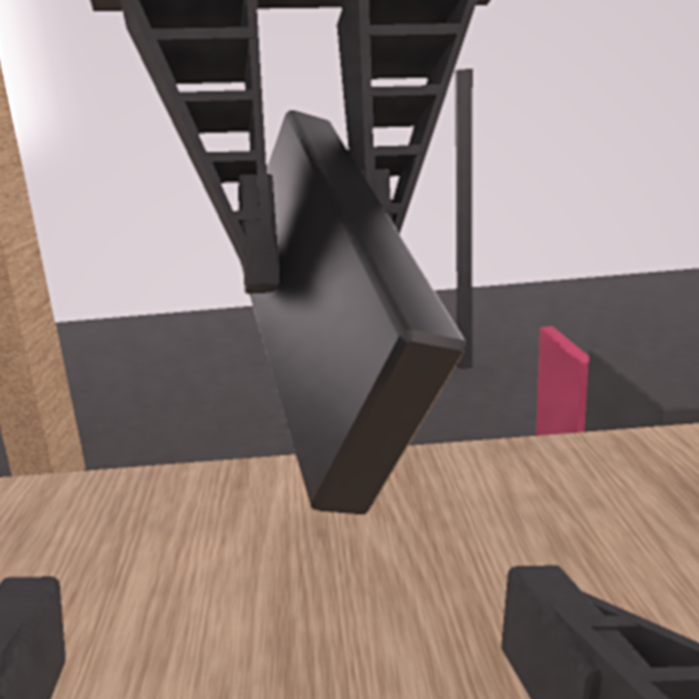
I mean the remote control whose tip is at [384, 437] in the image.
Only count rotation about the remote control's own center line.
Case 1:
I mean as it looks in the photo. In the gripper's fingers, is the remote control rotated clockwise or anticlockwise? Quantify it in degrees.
Clockwise, 19°
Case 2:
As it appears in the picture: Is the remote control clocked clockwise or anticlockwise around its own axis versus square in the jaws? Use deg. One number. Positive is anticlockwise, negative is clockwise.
-19
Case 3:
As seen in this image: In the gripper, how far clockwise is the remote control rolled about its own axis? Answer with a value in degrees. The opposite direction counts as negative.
19
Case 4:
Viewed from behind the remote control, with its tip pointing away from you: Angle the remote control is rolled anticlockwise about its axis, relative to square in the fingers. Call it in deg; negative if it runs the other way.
19
